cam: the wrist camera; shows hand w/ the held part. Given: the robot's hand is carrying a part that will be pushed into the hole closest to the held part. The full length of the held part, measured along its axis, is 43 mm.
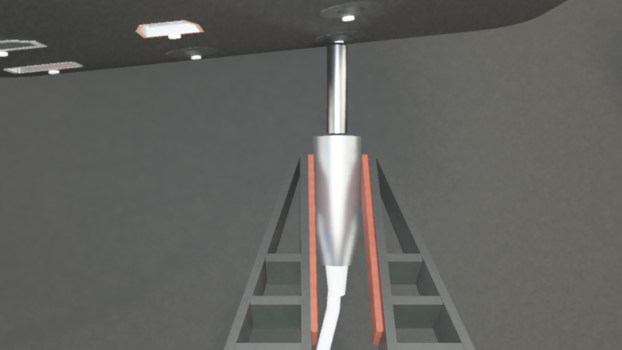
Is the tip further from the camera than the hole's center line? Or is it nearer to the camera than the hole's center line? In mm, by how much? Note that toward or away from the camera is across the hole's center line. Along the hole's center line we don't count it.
1.4 mm nearer

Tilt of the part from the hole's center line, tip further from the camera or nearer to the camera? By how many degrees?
1° further
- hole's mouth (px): (340, 37)
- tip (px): (337, 43)
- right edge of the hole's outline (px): (351, 35)
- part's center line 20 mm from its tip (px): (337, 146)
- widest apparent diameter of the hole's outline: 23 px
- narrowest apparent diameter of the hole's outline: 4 px
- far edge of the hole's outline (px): (340, 39)
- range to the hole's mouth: 12.5 cm
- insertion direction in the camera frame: [-0.10, -0.99, -0.04]
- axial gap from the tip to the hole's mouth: 1.4 mm
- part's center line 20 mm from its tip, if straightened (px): (347, 146)
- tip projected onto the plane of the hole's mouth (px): (336, 36)
